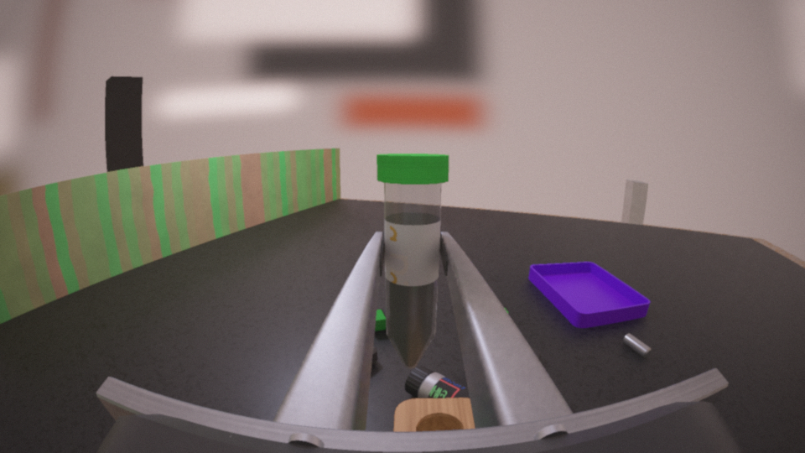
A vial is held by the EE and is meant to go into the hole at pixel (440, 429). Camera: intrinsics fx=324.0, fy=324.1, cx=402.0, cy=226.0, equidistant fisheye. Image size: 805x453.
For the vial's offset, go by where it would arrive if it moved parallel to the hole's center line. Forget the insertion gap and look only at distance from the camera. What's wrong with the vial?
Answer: Too far from the camera.

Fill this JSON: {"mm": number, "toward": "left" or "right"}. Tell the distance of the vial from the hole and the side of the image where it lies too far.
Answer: {"mm": 17.0, "toward": "left"}

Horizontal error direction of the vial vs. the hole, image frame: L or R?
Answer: L

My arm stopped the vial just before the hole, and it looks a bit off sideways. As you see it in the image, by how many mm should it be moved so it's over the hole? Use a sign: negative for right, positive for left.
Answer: -17.0 mm
